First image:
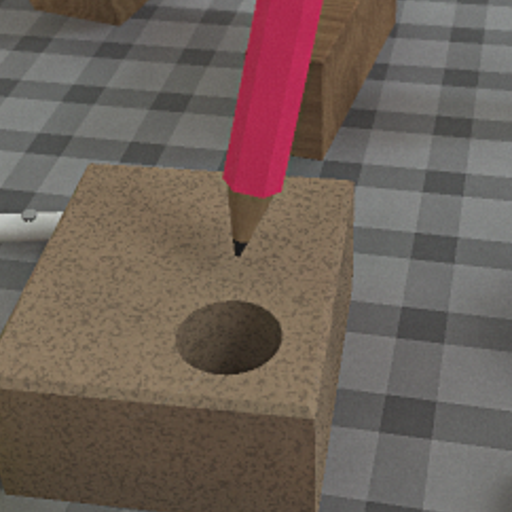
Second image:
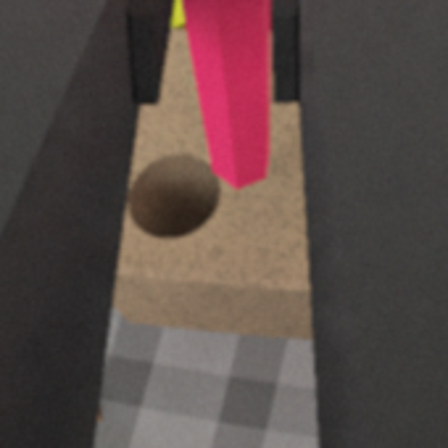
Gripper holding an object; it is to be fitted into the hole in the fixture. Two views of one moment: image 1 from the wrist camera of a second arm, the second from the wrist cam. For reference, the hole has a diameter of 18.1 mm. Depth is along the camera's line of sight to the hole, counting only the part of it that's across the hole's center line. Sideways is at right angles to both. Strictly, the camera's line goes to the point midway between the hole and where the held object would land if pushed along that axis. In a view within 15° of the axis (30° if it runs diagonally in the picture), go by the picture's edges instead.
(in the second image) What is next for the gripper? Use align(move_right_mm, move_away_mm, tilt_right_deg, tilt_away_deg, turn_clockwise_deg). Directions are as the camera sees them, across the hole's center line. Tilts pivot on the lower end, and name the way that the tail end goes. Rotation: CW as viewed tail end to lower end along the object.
align(-12.3, 8.2, -5, 17, 0)
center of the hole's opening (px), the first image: [228, 336]
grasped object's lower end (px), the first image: [237, 255]
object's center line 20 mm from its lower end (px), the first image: [258, 151]
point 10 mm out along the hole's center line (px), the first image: [225, 291]
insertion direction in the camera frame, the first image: [0.03, 0.79, 0.62]
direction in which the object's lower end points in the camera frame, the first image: [-0.19, 0.88, 0.43]
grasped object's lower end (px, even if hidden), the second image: [243, 181]
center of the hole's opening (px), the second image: [173, 195]
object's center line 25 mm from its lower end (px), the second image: [239, 140]
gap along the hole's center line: 6 mm
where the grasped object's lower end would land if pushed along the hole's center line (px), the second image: [250, 195]
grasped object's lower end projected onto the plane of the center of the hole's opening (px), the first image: [239, 279]
